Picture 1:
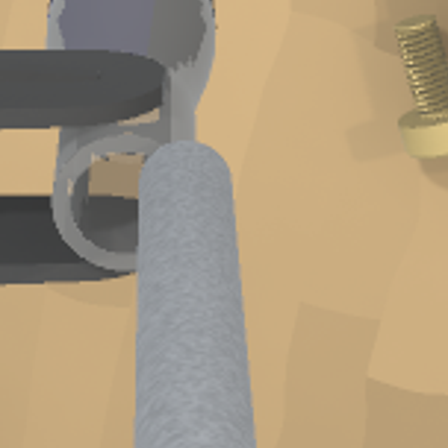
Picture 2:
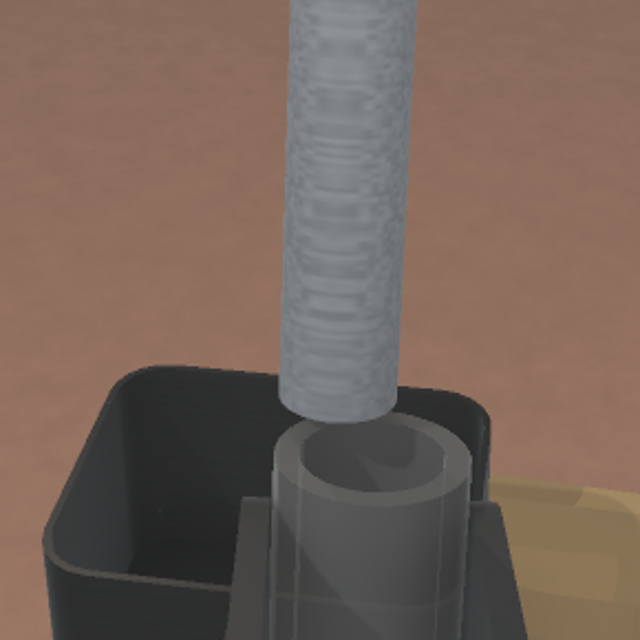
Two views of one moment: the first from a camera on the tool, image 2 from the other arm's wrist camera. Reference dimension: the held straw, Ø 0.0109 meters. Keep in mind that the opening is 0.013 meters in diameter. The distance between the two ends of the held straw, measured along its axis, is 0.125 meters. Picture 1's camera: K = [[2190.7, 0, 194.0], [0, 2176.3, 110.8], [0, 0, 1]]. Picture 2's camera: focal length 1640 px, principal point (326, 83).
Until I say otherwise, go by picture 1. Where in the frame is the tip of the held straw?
(185, 183)
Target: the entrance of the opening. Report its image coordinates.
(125, 203)
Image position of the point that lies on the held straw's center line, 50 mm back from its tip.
(192, 377)
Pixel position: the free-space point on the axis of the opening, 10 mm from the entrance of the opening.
(124, 236)
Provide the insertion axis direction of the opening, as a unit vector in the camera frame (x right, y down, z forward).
[-0.02, -0.34, 0.94]
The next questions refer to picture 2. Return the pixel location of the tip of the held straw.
(338, 395)
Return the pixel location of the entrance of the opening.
(372, 455)
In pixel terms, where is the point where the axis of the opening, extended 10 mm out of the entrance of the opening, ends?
(377, 350)
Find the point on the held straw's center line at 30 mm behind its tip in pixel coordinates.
(350, 80)
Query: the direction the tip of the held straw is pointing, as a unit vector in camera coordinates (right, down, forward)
[-0.03, 0.96, 0.27]
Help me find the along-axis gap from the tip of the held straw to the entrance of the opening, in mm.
2 mm
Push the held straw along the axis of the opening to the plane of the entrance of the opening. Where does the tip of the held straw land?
(337, 416)
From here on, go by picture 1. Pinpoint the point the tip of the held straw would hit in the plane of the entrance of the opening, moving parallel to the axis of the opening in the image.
(185, 177)
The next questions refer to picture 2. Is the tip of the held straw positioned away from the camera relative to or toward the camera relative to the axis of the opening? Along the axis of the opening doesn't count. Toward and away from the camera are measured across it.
away
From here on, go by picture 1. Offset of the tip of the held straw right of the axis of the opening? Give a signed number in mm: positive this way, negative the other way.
7
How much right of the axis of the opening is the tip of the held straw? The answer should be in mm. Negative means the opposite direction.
7
